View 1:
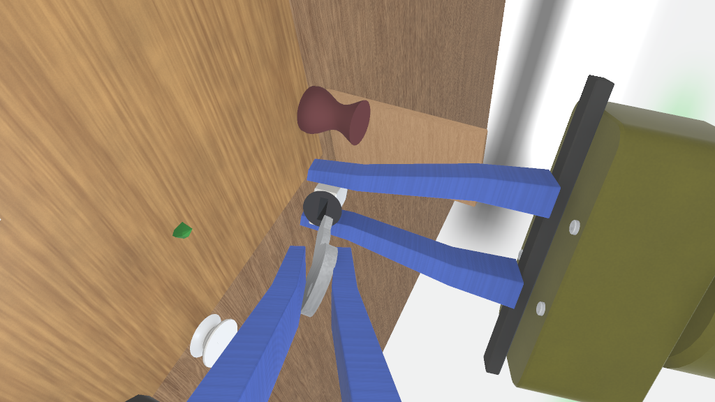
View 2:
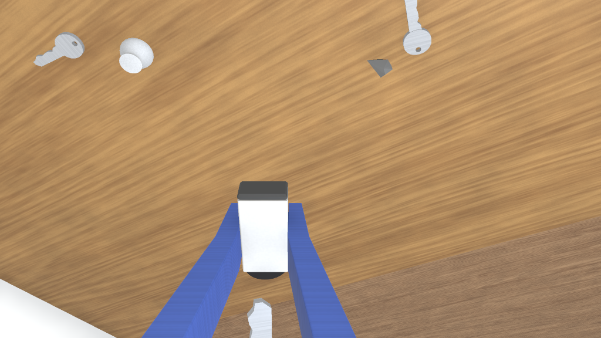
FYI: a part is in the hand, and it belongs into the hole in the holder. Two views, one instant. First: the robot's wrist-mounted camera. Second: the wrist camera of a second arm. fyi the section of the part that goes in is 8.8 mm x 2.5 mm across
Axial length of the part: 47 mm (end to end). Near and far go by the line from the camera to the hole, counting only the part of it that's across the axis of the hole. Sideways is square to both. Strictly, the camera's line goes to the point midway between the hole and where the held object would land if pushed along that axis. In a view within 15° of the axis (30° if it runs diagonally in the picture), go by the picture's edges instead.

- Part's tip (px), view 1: (326, 219)
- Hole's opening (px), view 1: (322, 209)
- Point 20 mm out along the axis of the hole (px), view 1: (307, 233)
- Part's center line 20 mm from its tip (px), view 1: (322, 248)
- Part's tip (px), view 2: (258, 300)
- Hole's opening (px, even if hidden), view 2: (266, 263)
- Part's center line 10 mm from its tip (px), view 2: (258, 324)
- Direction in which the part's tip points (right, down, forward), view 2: [0.01, -0.94, -0.33]
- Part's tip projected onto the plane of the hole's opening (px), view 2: (256, 272)
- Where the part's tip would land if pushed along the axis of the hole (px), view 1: (334, 204)

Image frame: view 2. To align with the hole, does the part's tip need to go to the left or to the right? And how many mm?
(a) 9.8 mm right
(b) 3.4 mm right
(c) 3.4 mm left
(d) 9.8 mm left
b

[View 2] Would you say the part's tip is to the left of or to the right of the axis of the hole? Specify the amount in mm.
3.4 mm left

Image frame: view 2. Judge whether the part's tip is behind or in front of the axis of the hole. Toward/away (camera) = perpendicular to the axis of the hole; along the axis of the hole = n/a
In front

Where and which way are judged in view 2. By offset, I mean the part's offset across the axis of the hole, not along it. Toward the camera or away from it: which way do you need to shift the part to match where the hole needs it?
Away

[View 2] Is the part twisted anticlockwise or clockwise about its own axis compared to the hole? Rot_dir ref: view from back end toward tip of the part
Clockwise

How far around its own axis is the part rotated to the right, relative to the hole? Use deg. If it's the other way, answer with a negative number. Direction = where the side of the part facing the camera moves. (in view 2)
14

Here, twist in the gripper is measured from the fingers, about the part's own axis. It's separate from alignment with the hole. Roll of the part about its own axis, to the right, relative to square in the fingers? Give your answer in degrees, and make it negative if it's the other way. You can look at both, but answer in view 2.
23

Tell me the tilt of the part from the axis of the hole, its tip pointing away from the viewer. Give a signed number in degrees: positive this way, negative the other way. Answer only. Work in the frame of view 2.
10

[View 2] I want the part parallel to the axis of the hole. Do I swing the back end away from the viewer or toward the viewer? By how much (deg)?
10° away

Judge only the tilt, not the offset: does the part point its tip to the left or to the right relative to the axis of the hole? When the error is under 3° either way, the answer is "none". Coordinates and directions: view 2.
none

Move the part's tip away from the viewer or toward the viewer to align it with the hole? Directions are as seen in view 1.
Away

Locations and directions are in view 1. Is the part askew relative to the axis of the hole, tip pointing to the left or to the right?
Left

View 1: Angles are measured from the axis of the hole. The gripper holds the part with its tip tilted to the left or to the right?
The tip is tilted to the left.
